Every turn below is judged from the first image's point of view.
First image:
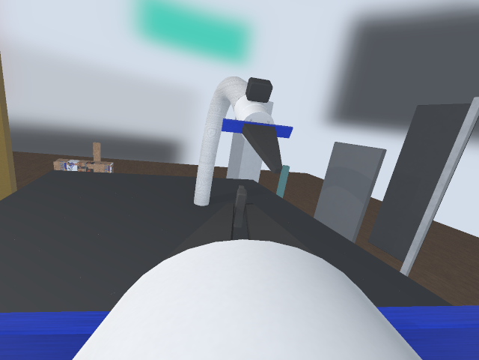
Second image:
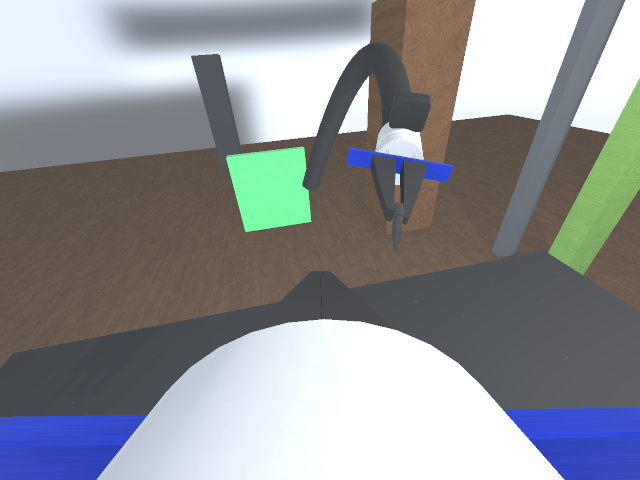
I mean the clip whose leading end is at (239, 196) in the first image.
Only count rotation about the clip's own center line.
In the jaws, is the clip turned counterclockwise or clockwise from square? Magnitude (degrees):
9 deg clockwise
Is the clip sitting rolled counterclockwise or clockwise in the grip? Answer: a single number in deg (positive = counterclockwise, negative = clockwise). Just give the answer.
-9
